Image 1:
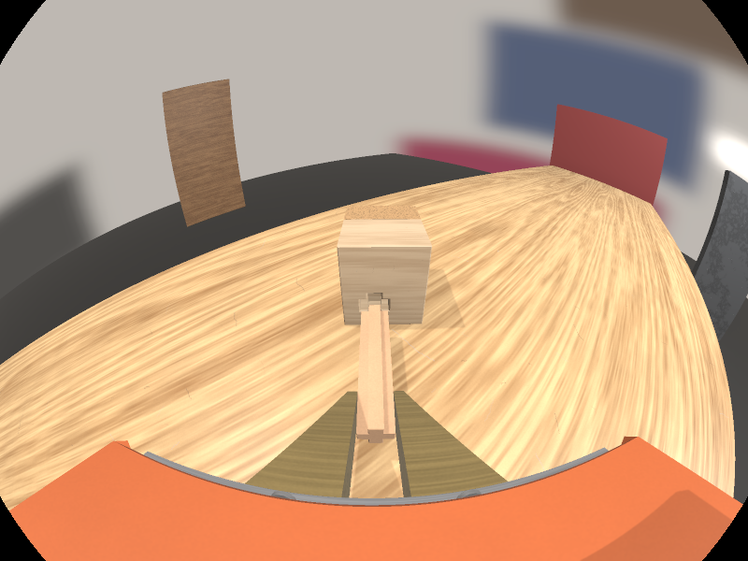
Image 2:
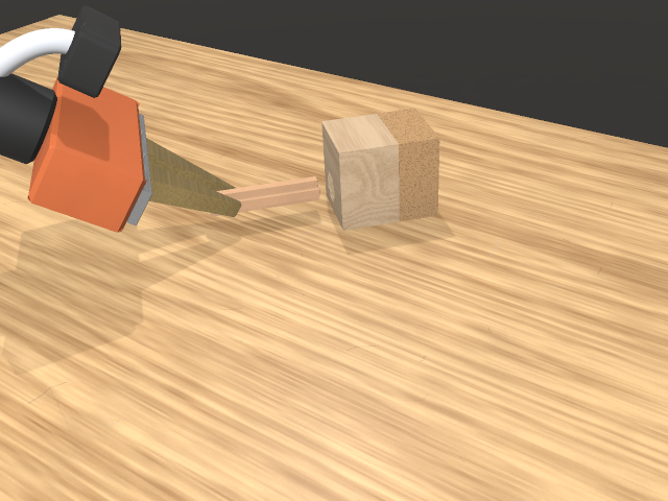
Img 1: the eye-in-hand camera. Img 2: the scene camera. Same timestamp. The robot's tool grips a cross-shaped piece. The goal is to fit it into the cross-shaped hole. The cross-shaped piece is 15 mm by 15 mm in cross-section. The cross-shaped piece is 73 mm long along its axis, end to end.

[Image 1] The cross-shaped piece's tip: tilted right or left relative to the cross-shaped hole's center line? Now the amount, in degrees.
0°
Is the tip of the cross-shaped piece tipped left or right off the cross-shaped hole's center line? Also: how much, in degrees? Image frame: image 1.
0°
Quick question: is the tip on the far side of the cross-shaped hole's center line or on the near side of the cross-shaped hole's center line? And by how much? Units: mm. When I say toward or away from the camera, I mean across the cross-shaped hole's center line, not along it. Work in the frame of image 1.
near side, 1 mm
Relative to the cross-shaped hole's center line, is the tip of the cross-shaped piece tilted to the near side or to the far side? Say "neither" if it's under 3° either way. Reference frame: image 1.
neither
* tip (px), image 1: [374, 314]
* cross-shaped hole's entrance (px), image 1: [374, 305]
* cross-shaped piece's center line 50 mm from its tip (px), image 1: [375, 389]
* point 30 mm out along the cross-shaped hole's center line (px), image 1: [374, 342]
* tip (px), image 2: [317, 188]
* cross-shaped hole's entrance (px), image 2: [331, 187]
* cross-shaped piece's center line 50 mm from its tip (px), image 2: [243, 199]
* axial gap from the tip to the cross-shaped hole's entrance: 9 mm
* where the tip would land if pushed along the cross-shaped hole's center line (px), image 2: [331, 186]
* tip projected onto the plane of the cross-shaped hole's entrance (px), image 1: [374, 304]
